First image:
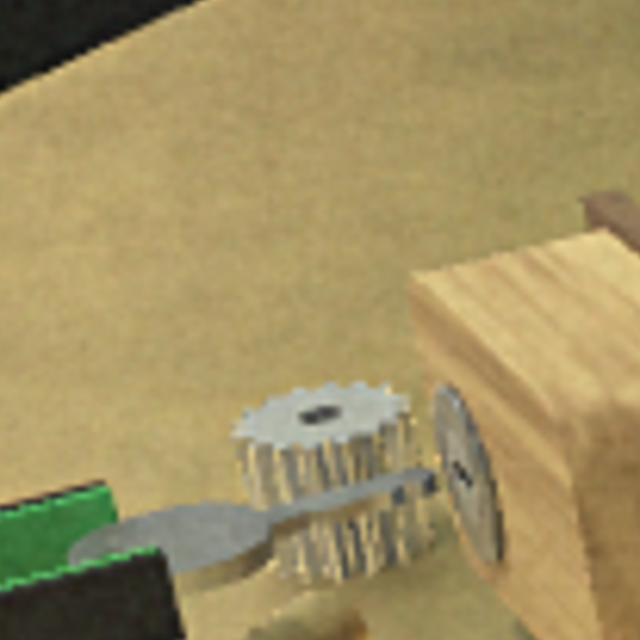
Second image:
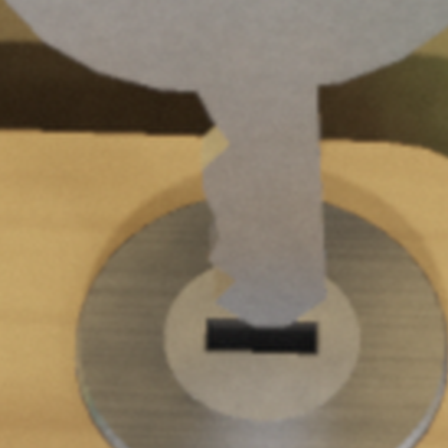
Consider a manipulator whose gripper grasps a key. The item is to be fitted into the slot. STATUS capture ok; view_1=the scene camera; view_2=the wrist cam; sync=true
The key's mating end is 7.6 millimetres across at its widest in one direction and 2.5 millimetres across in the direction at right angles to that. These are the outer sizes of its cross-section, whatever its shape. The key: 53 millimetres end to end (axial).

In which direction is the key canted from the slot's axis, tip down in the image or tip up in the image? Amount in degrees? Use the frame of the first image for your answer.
1° up
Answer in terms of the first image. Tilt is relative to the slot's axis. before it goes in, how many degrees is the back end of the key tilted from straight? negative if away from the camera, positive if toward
+3°
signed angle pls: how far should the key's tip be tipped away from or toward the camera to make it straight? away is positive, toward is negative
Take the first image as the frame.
-3°
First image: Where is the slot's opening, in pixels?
[463, 475]
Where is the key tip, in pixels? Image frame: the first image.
[435, 478]
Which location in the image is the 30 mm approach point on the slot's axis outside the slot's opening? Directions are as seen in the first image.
[257, 528]
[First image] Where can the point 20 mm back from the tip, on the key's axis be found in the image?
[301, 516]
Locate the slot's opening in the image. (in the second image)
[262, 336]
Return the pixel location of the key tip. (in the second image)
[271, 310]
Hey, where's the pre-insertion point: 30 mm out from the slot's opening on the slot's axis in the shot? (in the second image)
[266, 51]
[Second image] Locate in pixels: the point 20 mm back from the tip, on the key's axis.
[255, 124]
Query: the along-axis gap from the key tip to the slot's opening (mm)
3.8
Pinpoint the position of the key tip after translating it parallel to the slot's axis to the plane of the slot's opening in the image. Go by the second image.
[270, 341]
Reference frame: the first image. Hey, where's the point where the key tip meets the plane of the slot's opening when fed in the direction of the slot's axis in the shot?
[461, 472]
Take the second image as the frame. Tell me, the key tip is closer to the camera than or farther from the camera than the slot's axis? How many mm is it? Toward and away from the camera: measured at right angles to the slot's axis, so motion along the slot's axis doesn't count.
0.4 mm closer
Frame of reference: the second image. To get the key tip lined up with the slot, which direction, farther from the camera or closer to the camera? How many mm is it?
0.4 mm farther
